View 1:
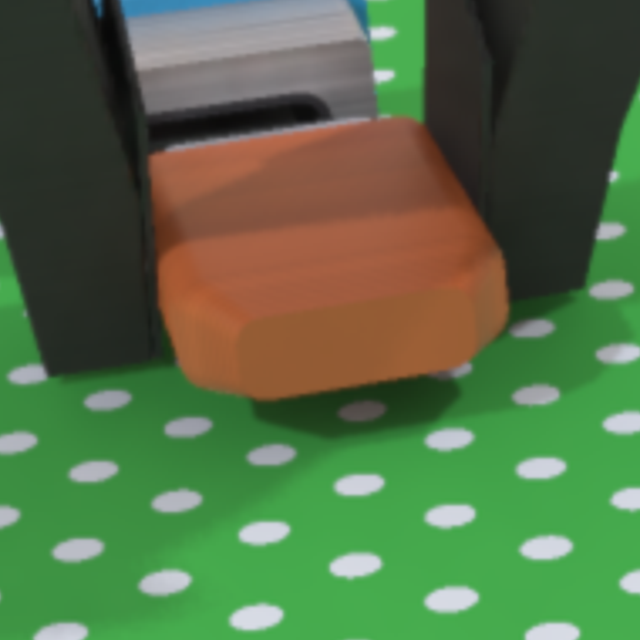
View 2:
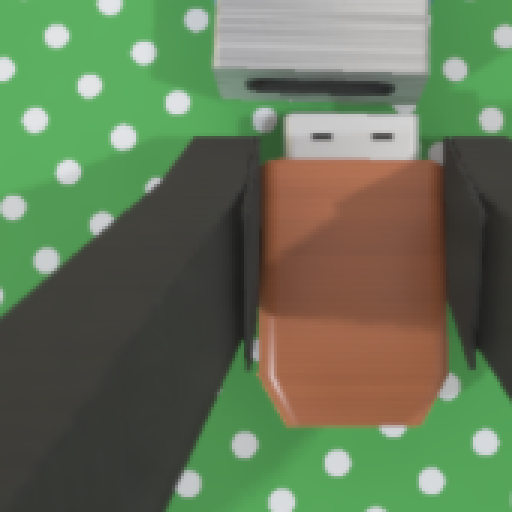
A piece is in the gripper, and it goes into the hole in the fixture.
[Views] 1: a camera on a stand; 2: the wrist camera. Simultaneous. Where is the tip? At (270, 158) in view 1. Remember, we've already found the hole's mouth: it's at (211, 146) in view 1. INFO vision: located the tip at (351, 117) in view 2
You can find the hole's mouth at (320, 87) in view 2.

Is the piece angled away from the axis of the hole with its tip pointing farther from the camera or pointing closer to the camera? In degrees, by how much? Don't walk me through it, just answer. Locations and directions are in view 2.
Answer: closer, 1 degree
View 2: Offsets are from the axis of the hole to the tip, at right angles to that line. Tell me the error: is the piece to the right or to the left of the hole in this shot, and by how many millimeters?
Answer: To the right, 4.3 millimeters
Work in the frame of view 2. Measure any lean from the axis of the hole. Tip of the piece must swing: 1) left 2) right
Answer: 2
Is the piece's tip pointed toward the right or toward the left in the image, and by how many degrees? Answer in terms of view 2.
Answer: Toward the left, 2°
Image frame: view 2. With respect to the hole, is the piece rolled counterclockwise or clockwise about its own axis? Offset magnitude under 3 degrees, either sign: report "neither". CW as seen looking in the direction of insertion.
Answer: neither
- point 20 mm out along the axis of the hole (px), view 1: (240, 230)
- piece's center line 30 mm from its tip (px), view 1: (334, 293)
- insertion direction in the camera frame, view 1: [-0.20, -0.34, 0.92]
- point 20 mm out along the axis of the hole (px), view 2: (315, 236)
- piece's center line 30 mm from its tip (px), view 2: (352, 346)
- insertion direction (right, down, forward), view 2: [0.02, -0.98, 0.18]
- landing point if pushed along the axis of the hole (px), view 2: (352, 89)
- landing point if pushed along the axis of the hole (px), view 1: (264, 142)
